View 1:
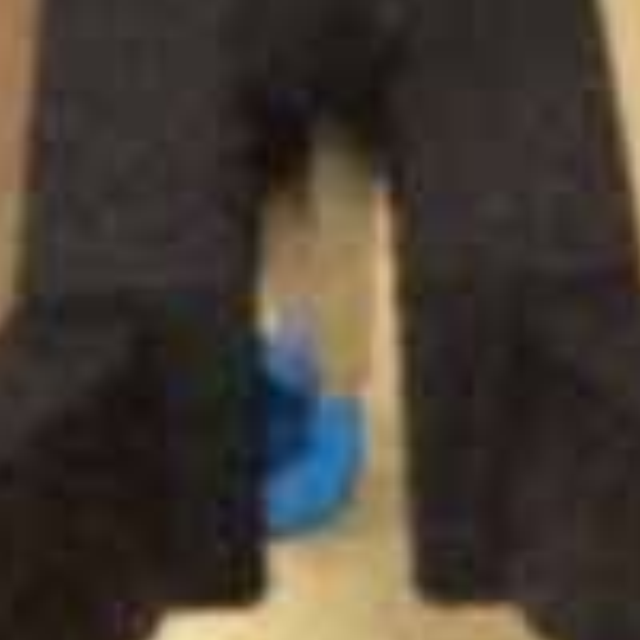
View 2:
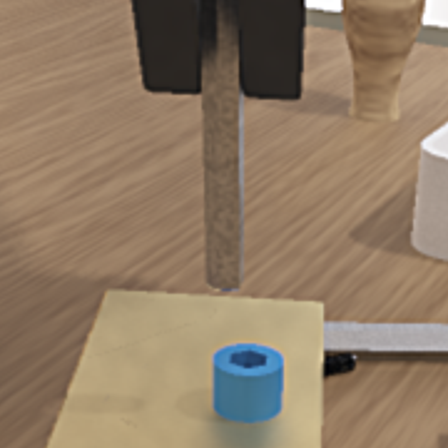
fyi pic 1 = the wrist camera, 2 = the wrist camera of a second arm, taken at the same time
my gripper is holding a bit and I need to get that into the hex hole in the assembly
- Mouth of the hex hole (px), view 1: (269, 425)
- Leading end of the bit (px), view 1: (326, 355)
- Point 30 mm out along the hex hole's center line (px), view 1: (239, 274)
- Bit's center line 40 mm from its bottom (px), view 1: (319, 59)
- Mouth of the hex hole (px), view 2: (248, 359)
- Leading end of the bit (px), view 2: (224, 284)
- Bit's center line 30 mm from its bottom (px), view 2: (222, 44)
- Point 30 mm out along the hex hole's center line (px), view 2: (252, 139)
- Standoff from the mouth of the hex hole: 11 mm
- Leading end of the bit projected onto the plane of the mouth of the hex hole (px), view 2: (224, 360)
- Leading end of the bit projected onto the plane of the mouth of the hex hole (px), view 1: (331, 405)
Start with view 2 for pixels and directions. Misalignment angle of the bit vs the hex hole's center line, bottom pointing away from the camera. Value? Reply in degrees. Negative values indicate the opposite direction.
1
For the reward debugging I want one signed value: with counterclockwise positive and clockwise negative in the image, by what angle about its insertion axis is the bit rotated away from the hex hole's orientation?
-7°
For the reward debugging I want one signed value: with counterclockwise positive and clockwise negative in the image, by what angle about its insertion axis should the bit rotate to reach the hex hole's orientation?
7°
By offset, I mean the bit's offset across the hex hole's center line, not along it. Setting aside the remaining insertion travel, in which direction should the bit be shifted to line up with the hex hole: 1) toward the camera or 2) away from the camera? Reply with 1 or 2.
2
